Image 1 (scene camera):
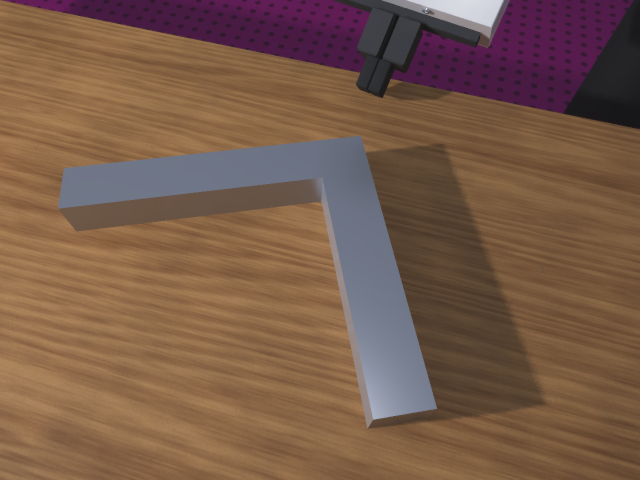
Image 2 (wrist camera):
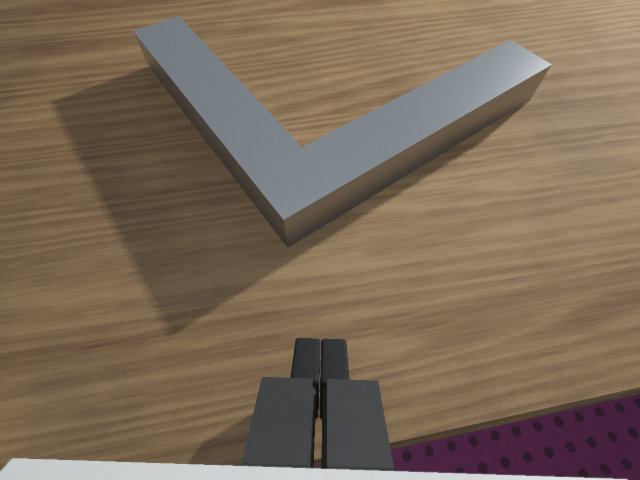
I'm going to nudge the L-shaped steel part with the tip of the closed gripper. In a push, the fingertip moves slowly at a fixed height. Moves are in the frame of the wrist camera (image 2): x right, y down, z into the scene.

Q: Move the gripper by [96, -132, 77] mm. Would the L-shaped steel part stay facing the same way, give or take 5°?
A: No.
